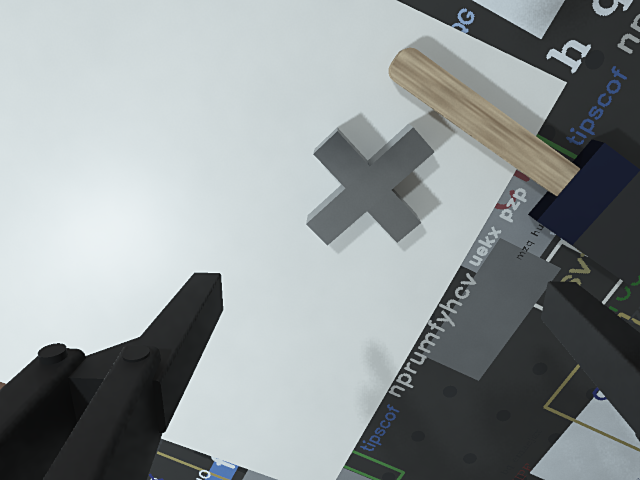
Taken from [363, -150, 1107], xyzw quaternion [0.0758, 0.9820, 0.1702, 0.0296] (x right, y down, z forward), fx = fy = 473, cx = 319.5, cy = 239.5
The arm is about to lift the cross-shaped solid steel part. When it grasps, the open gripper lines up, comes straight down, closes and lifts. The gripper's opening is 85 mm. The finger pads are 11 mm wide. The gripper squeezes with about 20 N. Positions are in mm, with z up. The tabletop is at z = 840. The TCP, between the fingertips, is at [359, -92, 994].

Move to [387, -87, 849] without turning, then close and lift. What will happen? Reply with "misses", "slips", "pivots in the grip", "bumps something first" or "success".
bumps something first
